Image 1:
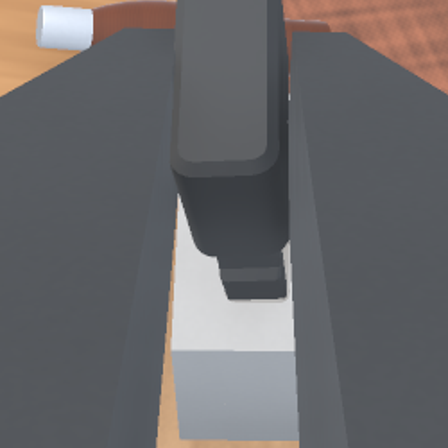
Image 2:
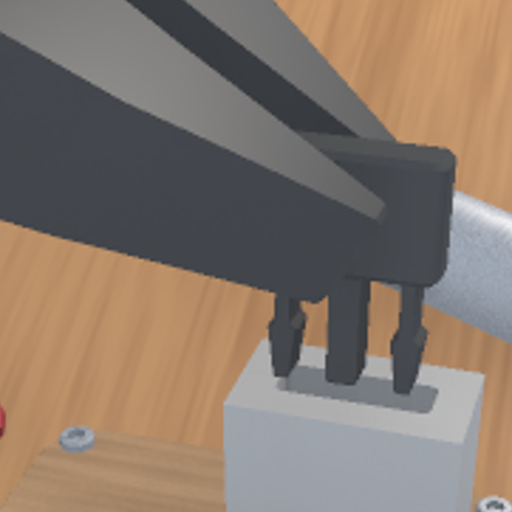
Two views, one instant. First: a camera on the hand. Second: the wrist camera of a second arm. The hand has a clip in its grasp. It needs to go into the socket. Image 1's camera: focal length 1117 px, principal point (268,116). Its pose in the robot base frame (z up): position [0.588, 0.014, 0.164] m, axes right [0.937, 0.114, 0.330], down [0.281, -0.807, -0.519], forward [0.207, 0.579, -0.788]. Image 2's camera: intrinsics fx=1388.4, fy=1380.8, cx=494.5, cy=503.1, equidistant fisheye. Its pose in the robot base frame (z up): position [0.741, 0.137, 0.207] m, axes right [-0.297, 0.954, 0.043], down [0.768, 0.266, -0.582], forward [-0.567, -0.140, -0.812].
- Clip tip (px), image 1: (257,219)
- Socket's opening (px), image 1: (257,213)
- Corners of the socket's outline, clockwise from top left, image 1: (228,131), (287,132), (290,303), (224,302)
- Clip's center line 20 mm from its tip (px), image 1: (241,132)
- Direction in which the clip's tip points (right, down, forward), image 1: [0.08, 0.53, 0.84]
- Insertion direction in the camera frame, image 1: [-0.04, 0.55, 0.83]
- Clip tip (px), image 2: (345,376)
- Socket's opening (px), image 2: (357,388)
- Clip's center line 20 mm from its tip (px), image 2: (352,250)
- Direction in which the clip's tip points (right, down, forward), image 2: [-0.09, 0.86, 0.51]
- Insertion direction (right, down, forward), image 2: [-0.09, 0.79, 0.60]
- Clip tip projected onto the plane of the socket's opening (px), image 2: (345,386)
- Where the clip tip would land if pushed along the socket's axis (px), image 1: (256,226)

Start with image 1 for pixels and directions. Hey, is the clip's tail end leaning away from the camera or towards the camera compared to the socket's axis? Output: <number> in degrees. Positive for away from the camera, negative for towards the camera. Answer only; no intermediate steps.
-1

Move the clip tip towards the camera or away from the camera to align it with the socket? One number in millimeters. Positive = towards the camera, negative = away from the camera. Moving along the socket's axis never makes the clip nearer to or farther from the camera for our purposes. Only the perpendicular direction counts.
-1.8

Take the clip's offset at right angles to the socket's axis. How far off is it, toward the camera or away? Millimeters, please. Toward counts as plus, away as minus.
+1.8 mm

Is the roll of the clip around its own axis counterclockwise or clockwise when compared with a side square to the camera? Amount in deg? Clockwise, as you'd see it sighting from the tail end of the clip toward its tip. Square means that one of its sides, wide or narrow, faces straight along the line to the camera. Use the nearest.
10 degrees clockwise
